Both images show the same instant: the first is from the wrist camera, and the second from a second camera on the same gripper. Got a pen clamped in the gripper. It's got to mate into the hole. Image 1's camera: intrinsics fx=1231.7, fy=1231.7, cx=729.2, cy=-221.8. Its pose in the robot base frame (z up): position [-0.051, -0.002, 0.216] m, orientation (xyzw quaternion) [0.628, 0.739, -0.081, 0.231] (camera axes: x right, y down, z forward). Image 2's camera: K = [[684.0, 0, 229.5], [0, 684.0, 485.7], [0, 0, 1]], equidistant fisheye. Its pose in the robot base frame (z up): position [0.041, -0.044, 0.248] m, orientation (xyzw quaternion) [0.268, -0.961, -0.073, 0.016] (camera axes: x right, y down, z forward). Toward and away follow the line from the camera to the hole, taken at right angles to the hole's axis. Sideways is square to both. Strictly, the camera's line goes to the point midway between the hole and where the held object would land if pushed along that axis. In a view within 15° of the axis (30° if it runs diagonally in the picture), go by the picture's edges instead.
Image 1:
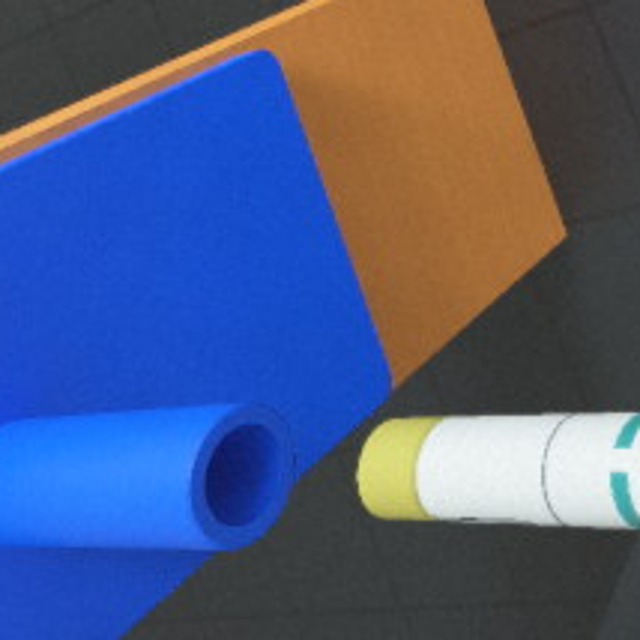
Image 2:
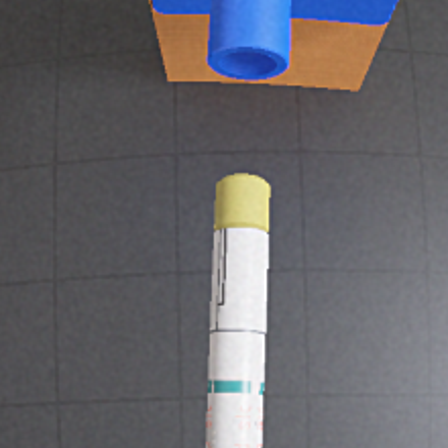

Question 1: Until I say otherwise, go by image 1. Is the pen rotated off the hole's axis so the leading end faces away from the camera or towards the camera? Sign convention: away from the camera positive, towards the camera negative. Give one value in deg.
+3

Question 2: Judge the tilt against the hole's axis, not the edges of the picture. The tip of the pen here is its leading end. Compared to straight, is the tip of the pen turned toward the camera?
No
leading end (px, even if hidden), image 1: (387, 467)
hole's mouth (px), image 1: (244, 474)
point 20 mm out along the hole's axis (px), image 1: (360, 470)
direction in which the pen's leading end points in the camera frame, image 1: [-0.80, 0.29, 0.52]
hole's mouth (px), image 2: (248, 64)
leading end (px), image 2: (242, 181)
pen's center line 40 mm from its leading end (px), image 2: (235, 400)
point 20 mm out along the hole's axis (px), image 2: (243, 160)
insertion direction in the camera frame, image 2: [0.04, -0.99, -0.15]
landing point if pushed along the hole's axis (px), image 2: (247, 65)
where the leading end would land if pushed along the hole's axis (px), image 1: (246, 472)

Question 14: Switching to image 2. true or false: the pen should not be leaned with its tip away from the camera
true

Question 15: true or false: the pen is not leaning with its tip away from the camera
false
